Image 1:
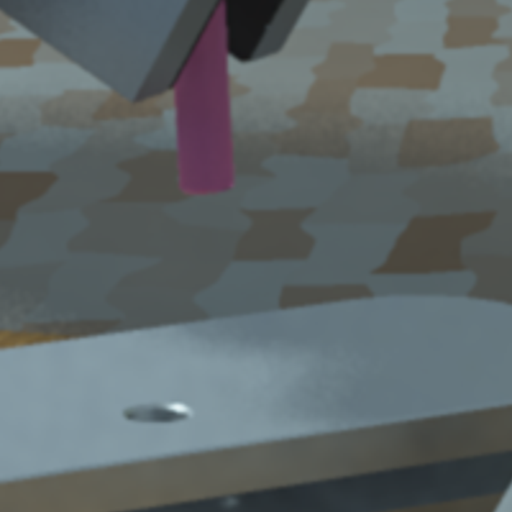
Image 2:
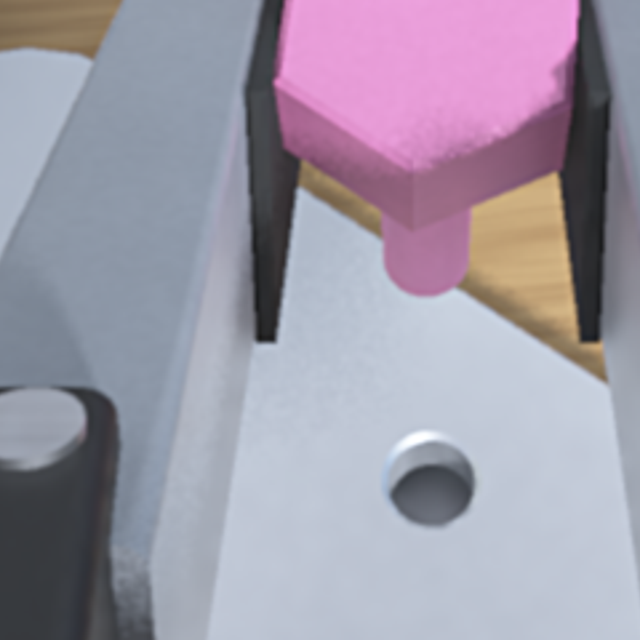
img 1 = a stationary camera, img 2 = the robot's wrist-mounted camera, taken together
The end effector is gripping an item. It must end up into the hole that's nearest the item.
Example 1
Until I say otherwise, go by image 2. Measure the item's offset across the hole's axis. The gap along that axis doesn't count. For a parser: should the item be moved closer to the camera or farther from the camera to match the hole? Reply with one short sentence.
It should be moved closer to the camera.
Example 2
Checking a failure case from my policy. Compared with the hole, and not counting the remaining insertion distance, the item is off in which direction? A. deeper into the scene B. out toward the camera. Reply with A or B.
A
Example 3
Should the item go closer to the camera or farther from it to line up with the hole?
Closer
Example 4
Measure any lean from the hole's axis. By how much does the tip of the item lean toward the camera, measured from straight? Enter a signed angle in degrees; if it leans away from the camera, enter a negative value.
-3°
